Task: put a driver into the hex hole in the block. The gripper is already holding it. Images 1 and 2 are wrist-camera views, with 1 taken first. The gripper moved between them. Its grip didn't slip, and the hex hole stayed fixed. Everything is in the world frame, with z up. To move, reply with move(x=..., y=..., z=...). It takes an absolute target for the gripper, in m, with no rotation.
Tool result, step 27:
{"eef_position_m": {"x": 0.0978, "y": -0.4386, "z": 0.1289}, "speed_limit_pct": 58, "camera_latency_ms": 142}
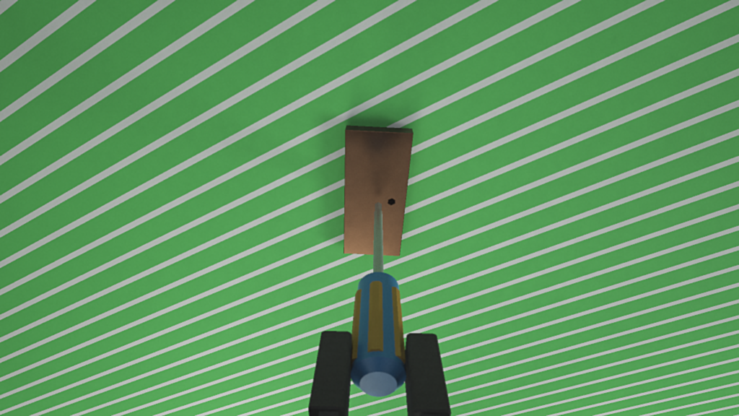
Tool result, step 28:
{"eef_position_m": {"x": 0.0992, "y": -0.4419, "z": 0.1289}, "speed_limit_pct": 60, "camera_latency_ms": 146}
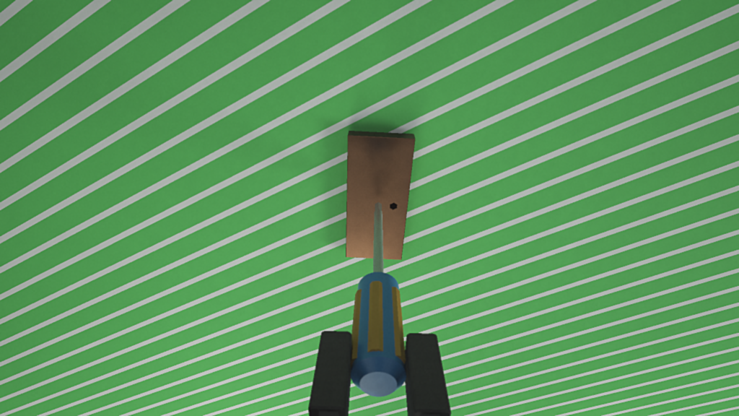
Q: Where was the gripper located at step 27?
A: {"x": 0.0978, "y": -0.4386, "z": 0.1289}
